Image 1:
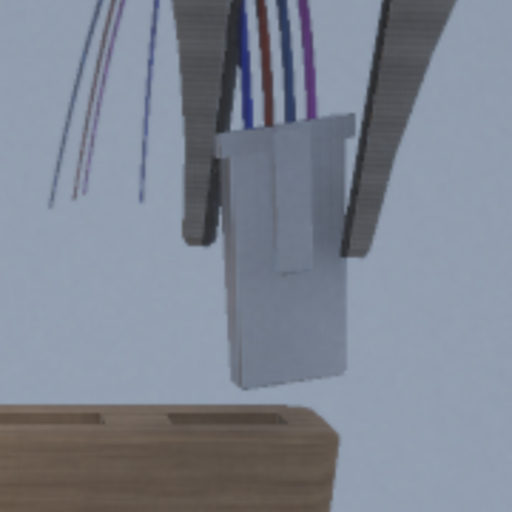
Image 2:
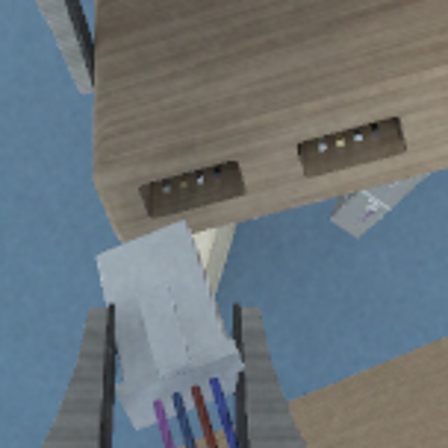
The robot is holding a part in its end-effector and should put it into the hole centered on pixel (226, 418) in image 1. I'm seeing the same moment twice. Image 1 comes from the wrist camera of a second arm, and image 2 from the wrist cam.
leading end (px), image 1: [288, 378]
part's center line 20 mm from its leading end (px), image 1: [281, 170]
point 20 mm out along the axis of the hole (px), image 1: [245, 206]
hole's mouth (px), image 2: [192, 190]
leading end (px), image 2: [146, 250]
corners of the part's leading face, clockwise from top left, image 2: [94, 254], [184, 217], [197, 246], [109, 282]
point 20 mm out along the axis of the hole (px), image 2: [203, 306]
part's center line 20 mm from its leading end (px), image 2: [178, 364]
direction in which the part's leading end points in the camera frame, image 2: [-0.17, -0.63, 0.76]
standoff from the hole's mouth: 3.1 mm
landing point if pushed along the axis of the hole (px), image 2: [145, 234]
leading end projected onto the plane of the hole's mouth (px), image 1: [284, 408]
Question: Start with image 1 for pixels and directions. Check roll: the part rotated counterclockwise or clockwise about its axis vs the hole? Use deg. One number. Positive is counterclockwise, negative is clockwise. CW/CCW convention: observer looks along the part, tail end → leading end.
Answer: 3
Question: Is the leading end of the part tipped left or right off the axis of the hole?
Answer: right
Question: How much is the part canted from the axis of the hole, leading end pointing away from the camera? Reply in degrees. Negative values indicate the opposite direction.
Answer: 2
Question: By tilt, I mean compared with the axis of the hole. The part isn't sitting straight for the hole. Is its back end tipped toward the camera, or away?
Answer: Toward
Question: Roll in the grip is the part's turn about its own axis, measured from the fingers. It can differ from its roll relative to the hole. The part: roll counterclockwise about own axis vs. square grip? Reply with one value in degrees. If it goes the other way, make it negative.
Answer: 20
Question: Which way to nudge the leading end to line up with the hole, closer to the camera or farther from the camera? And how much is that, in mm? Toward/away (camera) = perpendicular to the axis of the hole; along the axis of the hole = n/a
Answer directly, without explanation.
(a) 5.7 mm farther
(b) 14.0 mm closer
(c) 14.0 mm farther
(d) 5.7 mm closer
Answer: d
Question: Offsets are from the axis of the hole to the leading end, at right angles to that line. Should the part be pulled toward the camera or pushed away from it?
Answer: pulled
